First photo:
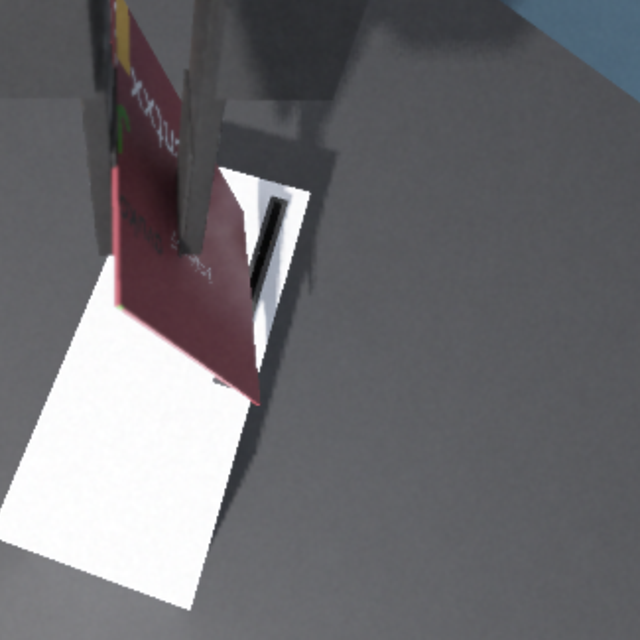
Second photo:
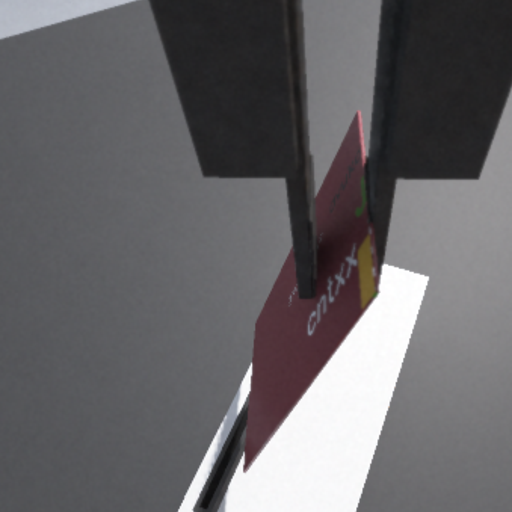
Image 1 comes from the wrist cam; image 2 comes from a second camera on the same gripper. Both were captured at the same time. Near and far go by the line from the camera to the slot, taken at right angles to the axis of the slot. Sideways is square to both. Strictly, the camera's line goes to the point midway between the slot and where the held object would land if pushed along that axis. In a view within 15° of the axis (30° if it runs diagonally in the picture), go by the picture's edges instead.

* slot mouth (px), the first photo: x=253, y=282
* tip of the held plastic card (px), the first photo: x=250, y=303
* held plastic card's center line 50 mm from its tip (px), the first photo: x=191, y=228
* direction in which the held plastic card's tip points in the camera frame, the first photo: [0.35, 0.30, 0.89]
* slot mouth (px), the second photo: x=243, y=422
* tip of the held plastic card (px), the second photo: x=251, y=391
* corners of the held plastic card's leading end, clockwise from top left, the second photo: x=255, y=326, x=257, y=327, x=246, y=468, x=243, y=468
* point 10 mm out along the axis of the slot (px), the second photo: x=239, y=410
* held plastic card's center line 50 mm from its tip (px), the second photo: x=304, y=297
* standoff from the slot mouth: 5.2 mm
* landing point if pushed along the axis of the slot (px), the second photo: x=252, y=397
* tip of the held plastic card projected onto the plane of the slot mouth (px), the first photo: x=247, y=311
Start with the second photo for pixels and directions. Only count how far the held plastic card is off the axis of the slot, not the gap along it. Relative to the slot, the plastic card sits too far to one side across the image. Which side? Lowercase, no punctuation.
right
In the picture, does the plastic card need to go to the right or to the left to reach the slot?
It needs to go to the left.
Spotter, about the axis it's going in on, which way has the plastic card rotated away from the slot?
Counterclockwise
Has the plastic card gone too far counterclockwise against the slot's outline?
Yes
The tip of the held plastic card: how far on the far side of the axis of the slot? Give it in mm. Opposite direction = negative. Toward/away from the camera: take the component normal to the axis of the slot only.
7.3
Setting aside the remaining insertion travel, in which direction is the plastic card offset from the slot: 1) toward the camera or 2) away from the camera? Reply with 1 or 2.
2
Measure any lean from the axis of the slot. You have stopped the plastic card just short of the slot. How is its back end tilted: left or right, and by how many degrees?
Right, 22°
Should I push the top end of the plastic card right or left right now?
Left
